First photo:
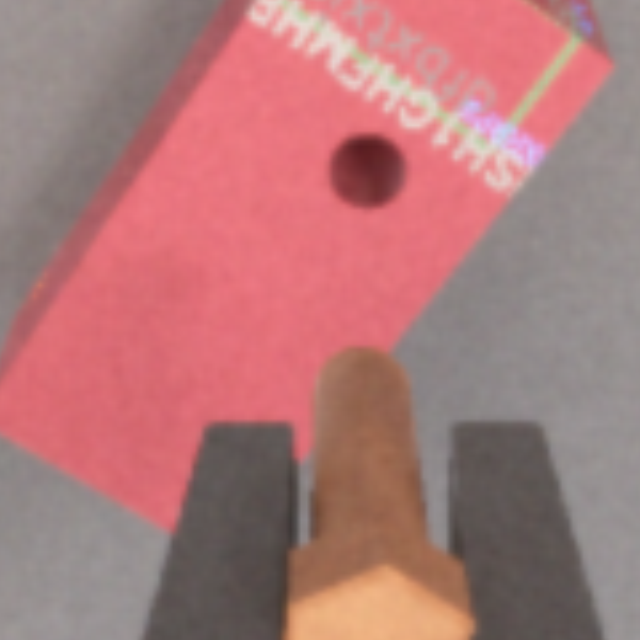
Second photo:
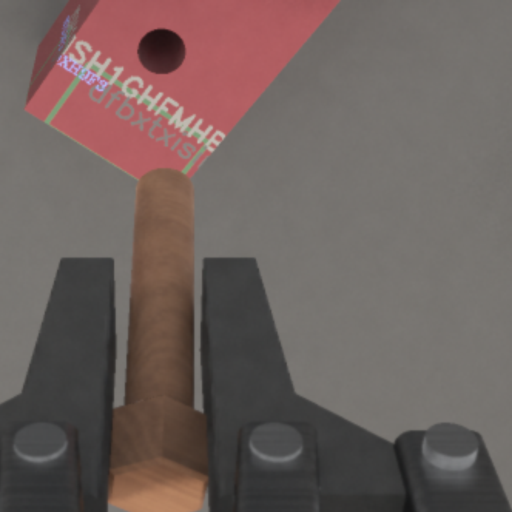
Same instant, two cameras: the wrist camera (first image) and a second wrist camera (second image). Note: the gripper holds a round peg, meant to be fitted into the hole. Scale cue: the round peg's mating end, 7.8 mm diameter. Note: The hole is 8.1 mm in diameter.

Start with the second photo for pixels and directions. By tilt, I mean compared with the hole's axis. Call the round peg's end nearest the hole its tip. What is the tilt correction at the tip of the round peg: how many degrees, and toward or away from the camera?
8.8° away from the camera

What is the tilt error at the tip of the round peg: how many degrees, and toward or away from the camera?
8.8° toward the camera

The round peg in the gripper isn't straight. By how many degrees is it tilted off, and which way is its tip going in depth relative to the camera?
8.8°, tip toward the camera

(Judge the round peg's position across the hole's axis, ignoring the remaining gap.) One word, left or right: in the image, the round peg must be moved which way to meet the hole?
left

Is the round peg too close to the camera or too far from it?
Too close
